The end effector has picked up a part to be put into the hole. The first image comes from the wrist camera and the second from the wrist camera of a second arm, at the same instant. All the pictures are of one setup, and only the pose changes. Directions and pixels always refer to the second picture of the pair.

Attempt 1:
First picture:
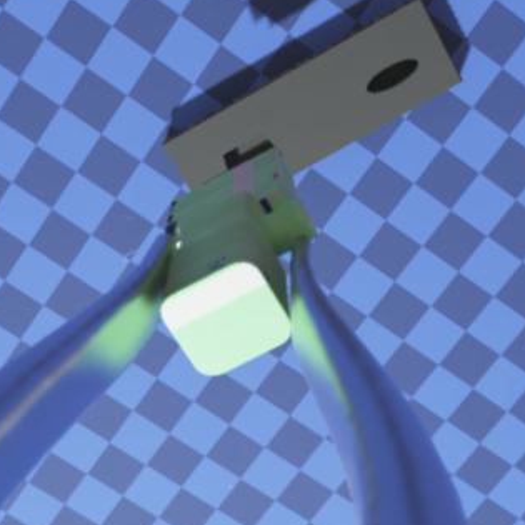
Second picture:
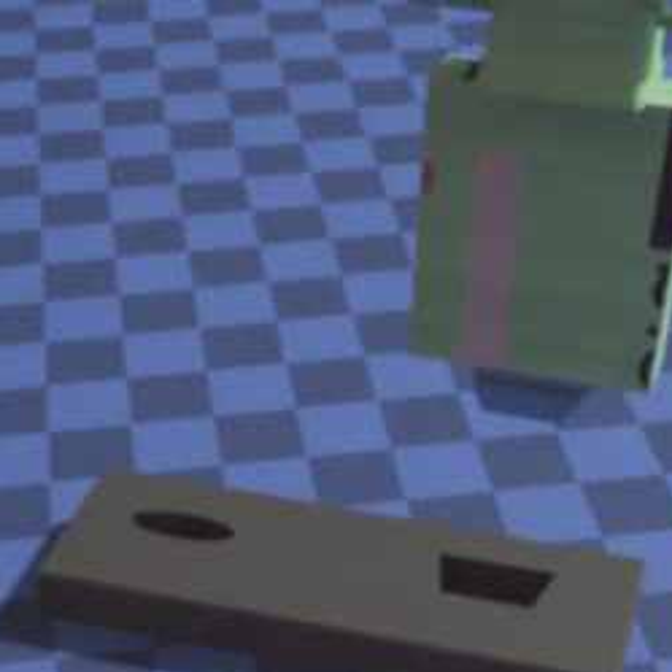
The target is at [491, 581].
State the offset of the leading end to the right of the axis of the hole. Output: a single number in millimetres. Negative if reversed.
2
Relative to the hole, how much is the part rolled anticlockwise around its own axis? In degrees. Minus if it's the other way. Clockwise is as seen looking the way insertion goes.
-1.5
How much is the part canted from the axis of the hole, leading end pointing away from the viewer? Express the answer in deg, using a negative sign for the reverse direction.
-7.9

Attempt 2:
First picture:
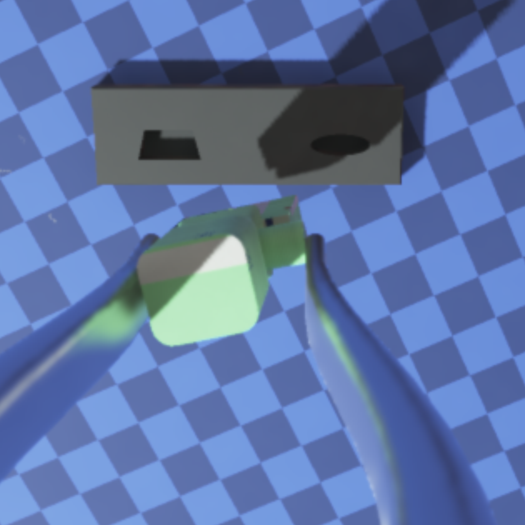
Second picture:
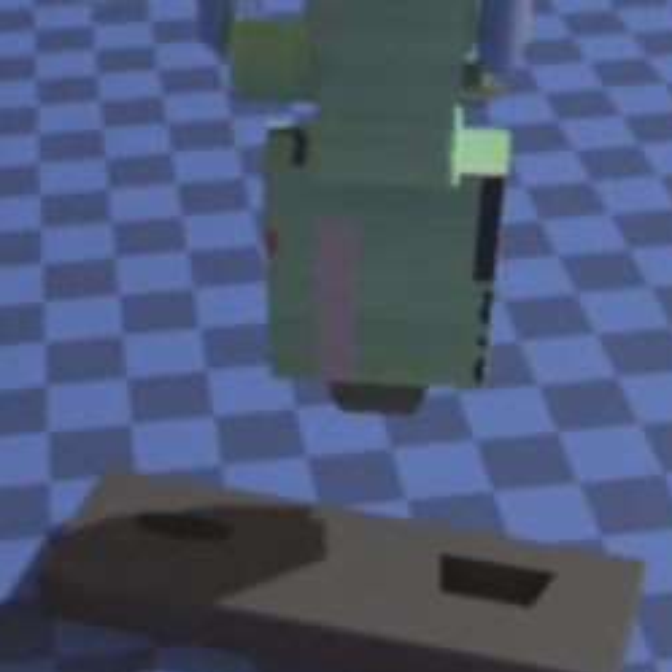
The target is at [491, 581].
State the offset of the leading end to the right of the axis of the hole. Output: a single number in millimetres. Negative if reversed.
-16
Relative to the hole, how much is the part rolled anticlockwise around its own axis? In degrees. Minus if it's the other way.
12.4
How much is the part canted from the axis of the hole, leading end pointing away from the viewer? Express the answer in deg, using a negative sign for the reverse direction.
5.5

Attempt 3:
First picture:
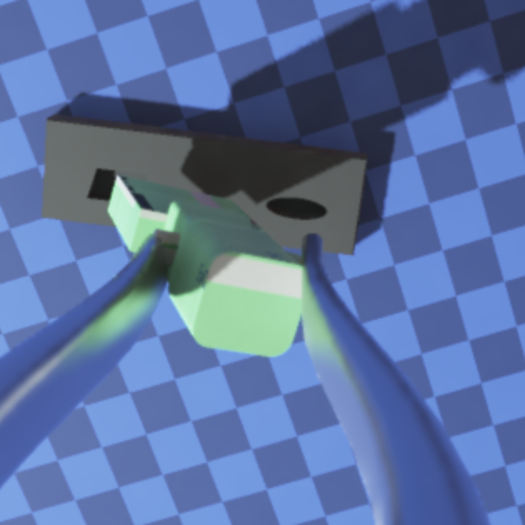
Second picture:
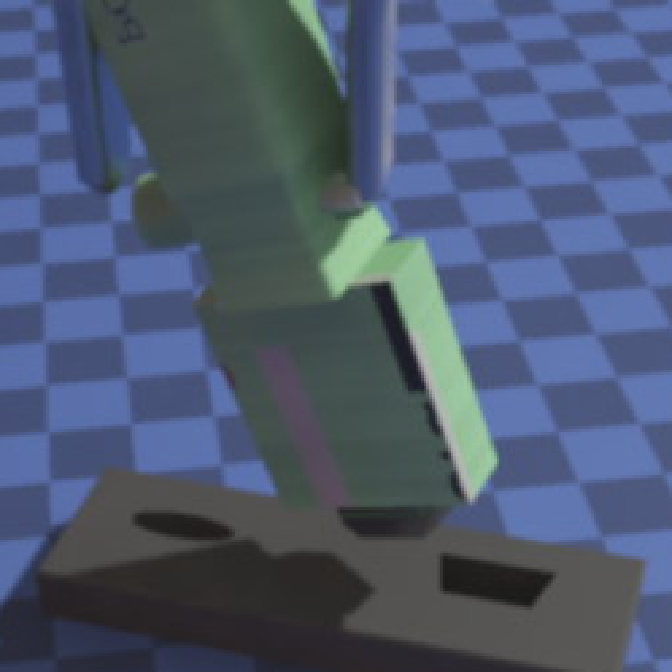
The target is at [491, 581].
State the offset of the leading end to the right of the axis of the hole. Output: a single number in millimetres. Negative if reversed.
-12
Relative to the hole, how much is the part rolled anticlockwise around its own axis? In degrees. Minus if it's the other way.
-10.3
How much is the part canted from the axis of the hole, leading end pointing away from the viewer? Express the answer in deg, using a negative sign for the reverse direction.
-4.1

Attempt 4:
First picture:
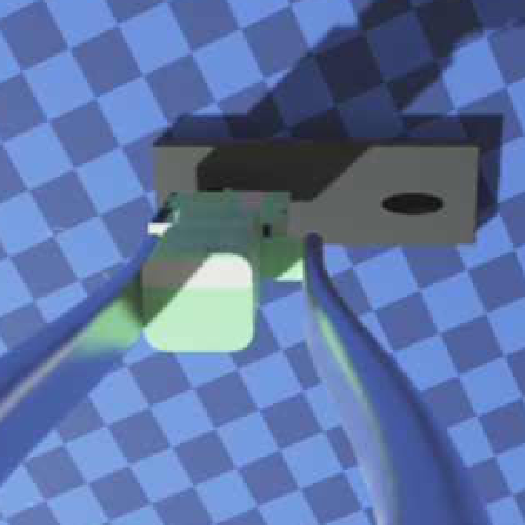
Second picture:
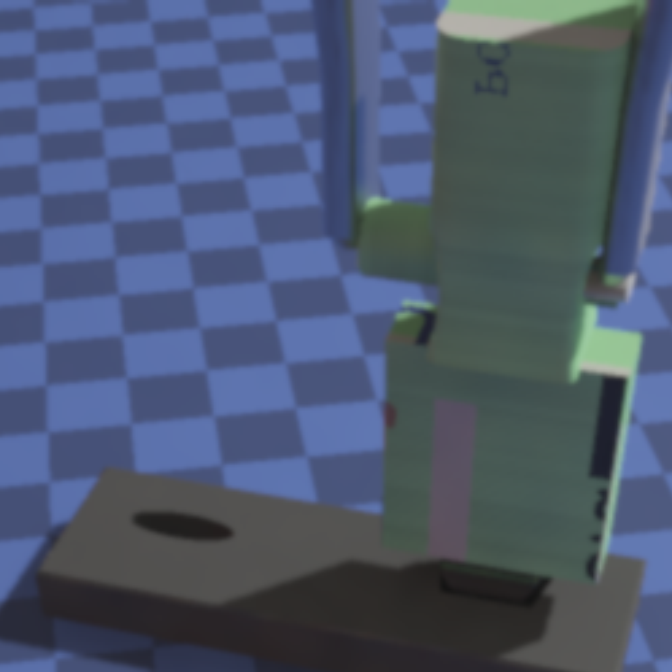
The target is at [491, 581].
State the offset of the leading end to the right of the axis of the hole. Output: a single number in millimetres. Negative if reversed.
0
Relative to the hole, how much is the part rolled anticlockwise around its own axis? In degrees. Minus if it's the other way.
0.0
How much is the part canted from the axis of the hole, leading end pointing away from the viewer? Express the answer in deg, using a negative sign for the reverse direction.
0.0
